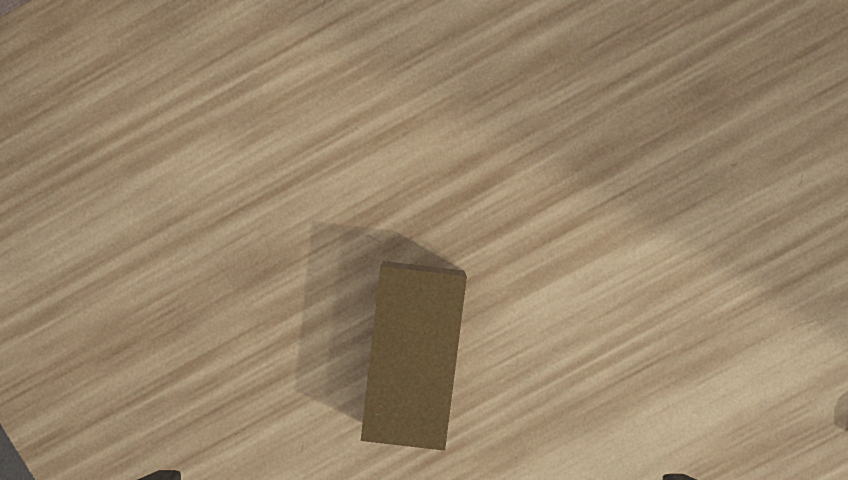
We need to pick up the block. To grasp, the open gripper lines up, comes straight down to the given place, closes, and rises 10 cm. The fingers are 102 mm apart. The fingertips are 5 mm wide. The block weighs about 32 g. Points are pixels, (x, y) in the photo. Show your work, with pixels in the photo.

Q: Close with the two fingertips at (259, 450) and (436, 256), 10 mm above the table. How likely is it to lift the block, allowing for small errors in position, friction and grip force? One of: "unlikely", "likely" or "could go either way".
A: Way in: clear.
The fingers overlap it by 7 mm from their tips.
They meet a corner or a slope.
That's too steep for friction to hold.
Answer: unlikely
